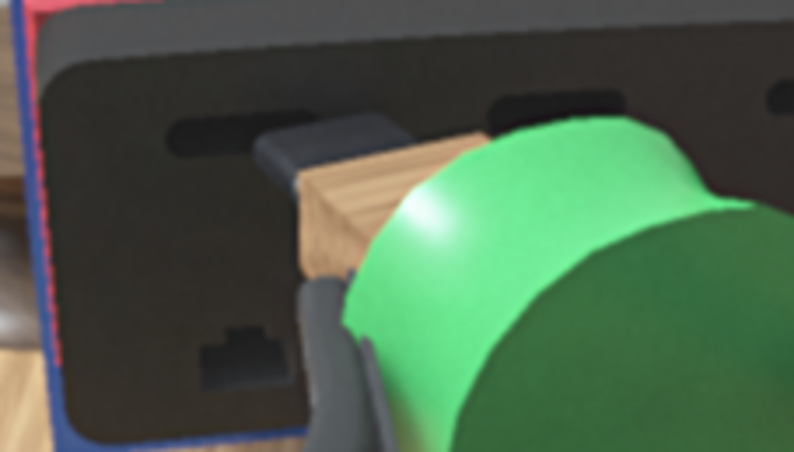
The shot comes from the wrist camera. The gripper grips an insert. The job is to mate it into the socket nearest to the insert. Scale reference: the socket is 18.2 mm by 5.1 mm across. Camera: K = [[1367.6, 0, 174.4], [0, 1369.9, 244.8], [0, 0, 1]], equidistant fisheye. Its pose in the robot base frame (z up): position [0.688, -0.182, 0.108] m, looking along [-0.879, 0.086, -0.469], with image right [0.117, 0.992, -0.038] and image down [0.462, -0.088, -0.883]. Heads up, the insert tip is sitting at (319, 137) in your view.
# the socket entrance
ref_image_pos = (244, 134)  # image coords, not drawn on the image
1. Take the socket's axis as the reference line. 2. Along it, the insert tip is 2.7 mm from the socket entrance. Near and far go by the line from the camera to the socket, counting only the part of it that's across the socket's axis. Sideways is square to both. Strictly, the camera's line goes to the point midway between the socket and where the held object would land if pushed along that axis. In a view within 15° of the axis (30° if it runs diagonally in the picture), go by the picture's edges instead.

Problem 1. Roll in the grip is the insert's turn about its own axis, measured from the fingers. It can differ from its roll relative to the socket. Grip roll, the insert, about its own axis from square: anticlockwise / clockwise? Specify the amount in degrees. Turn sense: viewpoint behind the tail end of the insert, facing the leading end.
Anticlockwise, 4 degrees
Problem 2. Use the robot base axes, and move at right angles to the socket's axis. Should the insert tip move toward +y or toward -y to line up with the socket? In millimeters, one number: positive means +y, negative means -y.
-8.2
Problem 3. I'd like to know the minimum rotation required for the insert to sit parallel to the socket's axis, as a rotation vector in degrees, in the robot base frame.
[0, 0, -13]
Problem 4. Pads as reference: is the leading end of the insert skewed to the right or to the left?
Left
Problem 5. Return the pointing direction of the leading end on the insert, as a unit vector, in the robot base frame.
[-0.98, -0.22, -0.01]
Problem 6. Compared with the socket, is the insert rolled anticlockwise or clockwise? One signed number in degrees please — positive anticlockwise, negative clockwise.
2
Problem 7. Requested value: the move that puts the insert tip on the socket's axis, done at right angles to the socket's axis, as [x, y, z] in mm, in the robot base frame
[0.0, -8.2, 0.0]
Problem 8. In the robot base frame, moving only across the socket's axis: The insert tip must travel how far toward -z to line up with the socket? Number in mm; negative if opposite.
0.0
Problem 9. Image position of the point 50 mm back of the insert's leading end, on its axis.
(567, 355)
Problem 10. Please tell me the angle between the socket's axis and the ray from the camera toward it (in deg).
25 degrees
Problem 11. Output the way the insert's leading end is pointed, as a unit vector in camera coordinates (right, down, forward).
[-0.33, -0.43, 0.84]
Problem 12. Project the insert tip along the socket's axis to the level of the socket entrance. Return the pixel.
(314, 128)
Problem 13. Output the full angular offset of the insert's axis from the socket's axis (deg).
13 degrees
